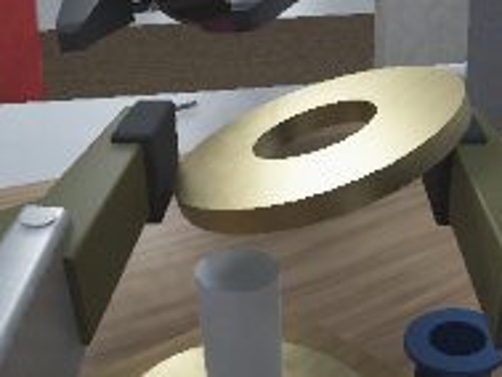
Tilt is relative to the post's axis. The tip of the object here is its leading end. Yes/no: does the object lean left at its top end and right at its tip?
yes

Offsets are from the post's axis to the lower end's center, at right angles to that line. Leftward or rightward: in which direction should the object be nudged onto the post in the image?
Leftward

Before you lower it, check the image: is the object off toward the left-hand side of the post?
No

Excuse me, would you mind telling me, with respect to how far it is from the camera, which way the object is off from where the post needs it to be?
Too far from the camera

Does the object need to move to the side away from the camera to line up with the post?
No
